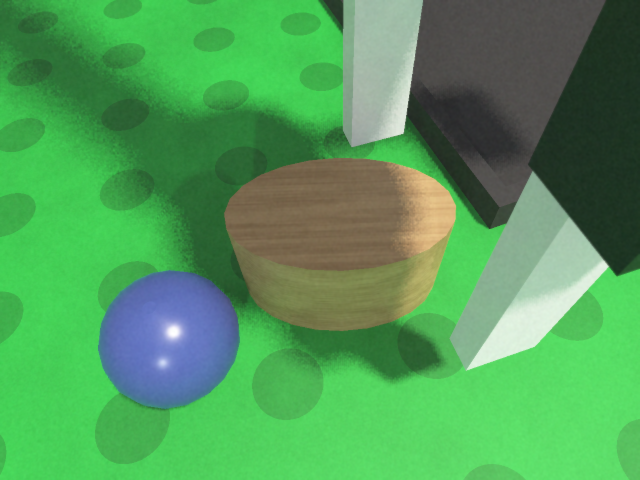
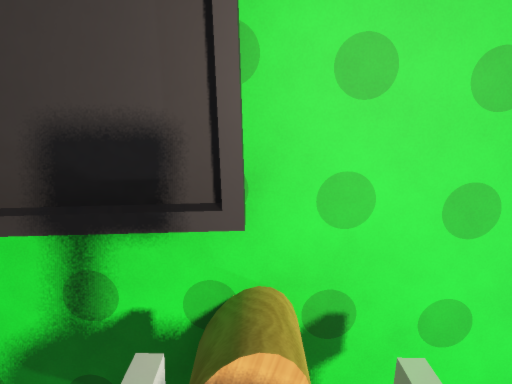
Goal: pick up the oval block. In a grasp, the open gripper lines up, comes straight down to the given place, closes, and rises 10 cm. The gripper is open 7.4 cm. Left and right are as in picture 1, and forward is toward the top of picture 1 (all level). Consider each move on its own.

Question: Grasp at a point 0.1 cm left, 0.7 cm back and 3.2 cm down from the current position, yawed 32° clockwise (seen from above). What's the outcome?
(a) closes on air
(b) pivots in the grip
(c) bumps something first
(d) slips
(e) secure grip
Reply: e

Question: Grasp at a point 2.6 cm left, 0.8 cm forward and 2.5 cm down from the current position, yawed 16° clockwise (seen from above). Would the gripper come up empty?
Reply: No

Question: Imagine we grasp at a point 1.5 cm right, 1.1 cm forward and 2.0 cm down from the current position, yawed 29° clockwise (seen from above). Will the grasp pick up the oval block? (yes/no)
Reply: no

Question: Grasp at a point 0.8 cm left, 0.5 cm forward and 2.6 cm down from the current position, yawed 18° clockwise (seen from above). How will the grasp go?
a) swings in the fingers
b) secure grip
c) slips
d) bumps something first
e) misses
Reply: b

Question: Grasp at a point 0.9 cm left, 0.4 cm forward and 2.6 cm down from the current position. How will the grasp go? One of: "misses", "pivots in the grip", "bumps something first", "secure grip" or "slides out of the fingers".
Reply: secure grip

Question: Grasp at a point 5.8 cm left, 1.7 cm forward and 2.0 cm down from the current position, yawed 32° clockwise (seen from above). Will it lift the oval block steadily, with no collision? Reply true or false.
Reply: false

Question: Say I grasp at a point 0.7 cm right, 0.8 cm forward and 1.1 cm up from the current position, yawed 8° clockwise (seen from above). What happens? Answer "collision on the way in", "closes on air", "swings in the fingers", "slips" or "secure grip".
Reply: closes on air

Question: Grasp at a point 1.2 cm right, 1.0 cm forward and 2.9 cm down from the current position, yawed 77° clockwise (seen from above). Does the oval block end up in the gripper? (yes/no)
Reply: no

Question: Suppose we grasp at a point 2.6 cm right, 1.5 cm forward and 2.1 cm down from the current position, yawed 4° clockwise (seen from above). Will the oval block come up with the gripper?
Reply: No.
